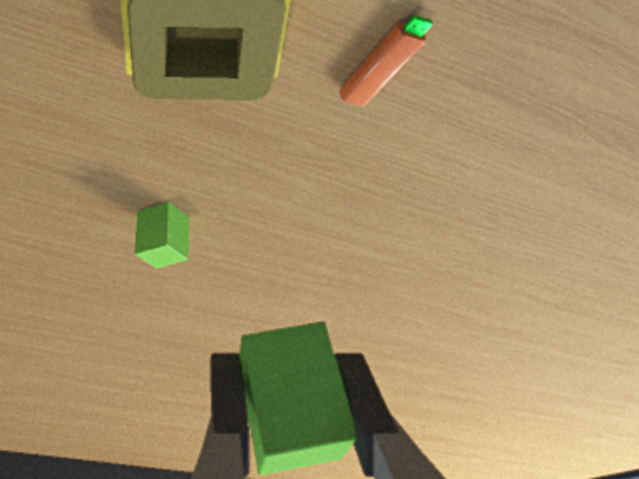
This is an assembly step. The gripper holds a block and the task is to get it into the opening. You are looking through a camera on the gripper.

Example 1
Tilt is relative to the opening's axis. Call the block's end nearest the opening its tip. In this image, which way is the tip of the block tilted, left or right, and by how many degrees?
Left, 9 degrees
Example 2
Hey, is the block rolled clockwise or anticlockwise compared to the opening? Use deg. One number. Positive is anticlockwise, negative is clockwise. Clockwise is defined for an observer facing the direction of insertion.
2
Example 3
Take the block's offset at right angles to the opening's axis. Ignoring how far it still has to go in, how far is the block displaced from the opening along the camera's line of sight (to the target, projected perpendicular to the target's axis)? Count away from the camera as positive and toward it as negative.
+5 mm
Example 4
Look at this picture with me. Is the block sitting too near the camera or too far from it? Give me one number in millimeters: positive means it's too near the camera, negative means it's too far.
-5 mm
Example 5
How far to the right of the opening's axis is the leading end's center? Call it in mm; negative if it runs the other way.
18
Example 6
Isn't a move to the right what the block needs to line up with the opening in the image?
No
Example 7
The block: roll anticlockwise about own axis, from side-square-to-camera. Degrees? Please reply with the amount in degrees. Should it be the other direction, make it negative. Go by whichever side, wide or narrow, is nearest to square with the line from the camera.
-9
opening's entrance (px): [202, 53]
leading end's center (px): [279, 342]
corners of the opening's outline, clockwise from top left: [163, 26], [243, 28], [238, 78], [164, 77]
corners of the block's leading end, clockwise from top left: [241, 334], [324, 320], [314, 348], [237, 362]
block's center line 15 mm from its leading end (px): [296, 414]
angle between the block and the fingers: 46°
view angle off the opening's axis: 49°
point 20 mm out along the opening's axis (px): [202, 103]
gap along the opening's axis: 86 mm
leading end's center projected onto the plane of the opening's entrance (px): [257, 61]
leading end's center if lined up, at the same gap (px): [202, 335]
